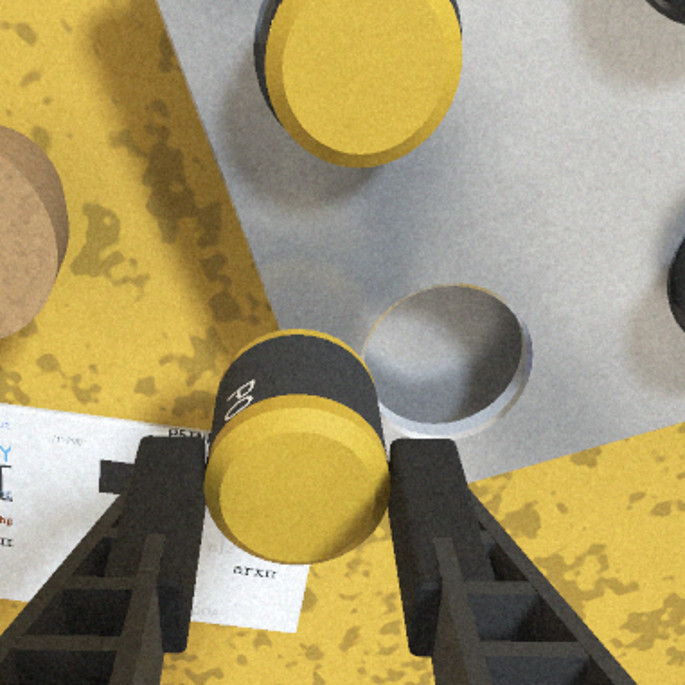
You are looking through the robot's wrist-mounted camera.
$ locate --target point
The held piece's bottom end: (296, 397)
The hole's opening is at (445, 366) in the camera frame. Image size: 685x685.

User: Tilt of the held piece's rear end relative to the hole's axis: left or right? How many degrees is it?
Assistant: 0 degrees
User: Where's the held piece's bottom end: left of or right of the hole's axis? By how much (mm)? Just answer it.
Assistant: 21.9 mm left
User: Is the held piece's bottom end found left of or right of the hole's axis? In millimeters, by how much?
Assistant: 21.9 mm left
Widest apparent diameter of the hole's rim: 167 px
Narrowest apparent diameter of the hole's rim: 146 px
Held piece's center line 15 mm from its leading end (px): (296, 450)
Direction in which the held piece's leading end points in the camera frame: [0.02, -0.57, 0.82]
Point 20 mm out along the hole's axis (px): (466, 431)
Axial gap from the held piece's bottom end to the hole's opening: 9.7 mm
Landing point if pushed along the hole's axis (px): (296, 367)
